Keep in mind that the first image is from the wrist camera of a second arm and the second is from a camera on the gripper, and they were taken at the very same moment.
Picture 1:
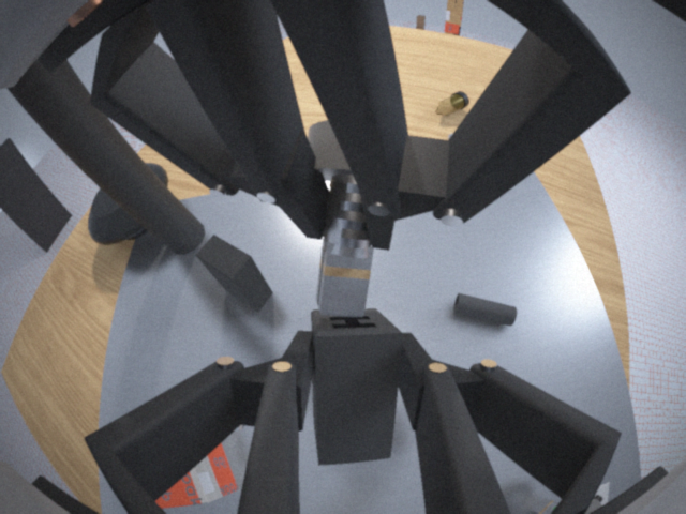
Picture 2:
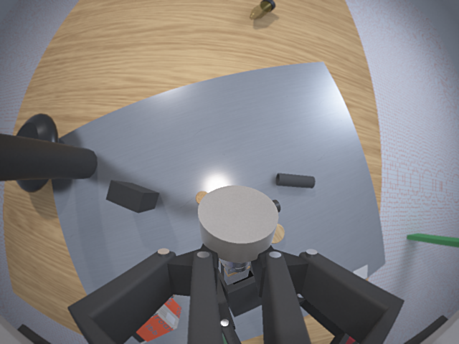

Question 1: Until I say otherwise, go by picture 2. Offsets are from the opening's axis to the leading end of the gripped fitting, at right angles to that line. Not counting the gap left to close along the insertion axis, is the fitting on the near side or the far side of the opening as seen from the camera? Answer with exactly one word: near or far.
near
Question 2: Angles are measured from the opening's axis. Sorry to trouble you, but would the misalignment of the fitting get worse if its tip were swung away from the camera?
Yes
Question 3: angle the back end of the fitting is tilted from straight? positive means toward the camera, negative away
+3°
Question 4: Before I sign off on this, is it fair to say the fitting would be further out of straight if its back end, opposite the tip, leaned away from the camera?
No
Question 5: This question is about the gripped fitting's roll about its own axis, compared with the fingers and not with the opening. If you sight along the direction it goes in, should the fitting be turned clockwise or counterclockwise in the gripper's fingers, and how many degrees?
Clockwise, 25 degrees
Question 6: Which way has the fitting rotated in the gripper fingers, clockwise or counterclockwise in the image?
Counterclockwise
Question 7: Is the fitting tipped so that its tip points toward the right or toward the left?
Its tip points toward the left.
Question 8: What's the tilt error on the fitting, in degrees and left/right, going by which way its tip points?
7° left
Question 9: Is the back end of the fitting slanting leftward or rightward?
It slants rightward.
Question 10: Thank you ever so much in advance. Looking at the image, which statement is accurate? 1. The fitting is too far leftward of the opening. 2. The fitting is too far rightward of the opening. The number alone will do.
1
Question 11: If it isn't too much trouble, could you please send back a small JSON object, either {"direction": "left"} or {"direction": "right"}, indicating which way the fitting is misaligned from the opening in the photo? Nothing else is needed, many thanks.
{"direction": "left"}
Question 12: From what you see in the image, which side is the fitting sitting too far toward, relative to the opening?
The left
